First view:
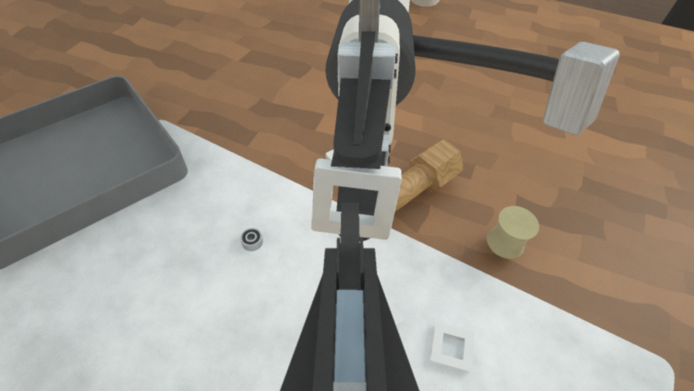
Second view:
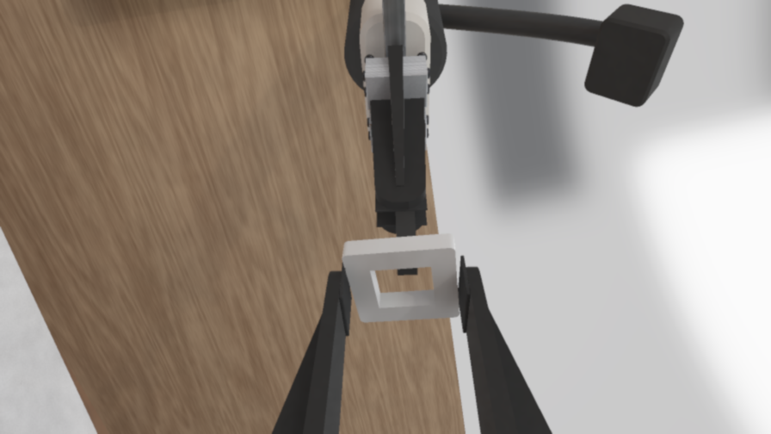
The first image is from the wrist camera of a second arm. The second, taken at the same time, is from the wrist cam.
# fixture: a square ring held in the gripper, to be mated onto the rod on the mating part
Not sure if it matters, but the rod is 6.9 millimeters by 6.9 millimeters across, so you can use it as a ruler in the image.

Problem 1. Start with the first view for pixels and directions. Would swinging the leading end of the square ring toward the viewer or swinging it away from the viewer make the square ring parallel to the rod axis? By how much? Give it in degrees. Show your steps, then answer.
Leading end at [353, 206]
10 mm back along its center line: [355, 191]
If it were straight, that would be at [353, 190]
The difference has a component of 0.7 px away from the viewer
At about 1.82 px/mm, that's 0.7 / 1.82 = 0.4 mm
Its tail end leans asin(0.4 / 10) = 2° that way, so its leading end points toward the viewer
Answer: 2 degrees away
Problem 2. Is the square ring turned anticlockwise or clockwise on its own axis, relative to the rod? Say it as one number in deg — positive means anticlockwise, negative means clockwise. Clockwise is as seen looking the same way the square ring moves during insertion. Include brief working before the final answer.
Across its leading end, its midline runs from [312, 201] to [395, 211]
Matched to the rod, that would run from [312, 204] to [395, 208]
So it's rolled about 5° anticlockwise
Answer: +5
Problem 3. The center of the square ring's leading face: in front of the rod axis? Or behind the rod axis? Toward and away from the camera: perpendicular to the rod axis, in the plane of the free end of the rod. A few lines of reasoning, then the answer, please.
The first view: leading end at [353, 206], rod at [350, 208]
The second view: leading end at [404, 273], rod at [407, 268]
Let g be the gap along the axis, d the offset away from the first view's camera, and s the offset to the right in the first view
s ≈ 1.5 mm
In the first view it looks 1.1 mm out along the axis: 0.67 g - 0.74 d = 1.1
In the second view it looks -1.2 mm across the axis (right is positive): -1.0 d + 0.02 s = -1.2
Solving: g = 3.0 mm, d = 1.2 mm
Answer: Behind
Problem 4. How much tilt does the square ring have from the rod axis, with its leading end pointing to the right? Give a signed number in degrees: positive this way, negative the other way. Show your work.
Leading end at [353, 206]
10 mm back along its center line: [355, 191]
If it were straight, that would be at [353, 190]
The difference has a component of 1.6 px to the right
At about 2.37 px/mm, that's 1.6 / 2.37 = 0.7 mm
Its tail end leans asin(0.7 / 10) = 4° that way, so its leading end points to the left
Answer: -4
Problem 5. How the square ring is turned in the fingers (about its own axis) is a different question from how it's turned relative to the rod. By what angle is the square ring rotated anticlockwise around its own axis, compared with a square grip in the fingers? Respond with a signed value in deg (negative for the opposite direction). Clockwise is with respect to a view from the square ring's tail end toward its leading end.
+5
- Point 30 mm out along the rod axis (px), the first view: [350, 164]
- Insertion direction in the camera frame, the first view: [-0.01, 0.65, -0.76]
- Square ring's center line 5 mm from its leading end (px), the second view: [403, 285]
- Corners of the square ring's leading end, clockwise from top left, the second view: [343, 240], [453, 232], [458, 302], [362, 307]
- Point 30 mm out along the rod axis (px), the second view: [411, 351]
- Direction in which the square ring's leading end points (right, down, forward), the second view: [0.04, -0.67, 0.74]
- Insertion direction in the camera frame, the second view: [0.00, -0.72, 0.70]
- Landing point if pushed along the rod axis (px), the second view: [403, 266]
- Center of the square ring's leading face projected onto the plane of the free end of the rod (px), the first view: [353, 211]
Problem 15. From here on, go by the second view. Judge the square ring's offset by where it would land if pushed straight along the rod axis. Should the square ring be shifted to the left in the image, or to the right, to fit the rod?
It should be shifted to the right.
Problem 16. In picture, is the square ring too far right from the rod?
No
